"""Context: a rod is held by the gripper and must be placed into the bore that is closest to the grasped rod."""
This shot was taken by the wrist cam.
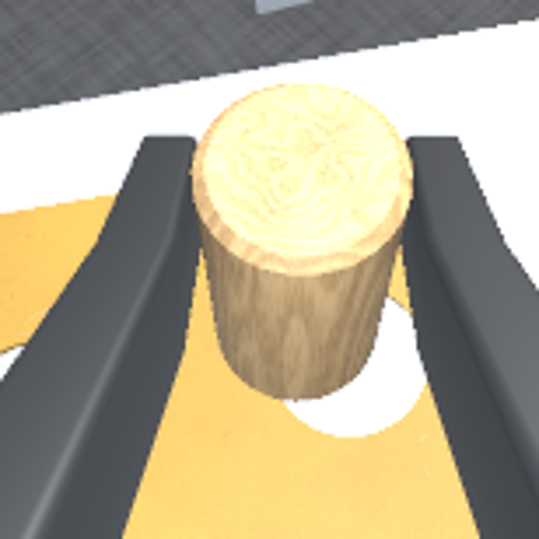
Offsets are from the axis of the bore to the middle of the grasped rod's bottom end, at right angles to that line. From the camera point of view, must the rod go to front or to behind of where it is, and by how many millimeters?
To front, 4 mm
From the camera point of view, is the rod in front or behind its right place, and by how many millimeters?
Behind, 4 mm
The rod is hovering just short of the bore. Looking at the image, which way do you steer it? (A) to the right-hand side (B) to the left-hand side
A
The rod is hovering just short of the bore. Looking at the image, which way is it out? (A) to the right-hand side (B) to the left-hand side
B
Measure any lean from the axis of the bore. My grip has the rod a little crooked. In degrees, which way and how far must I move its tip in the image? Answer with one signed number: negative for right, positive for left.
-5°
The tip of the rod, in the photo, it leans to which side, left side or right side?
left
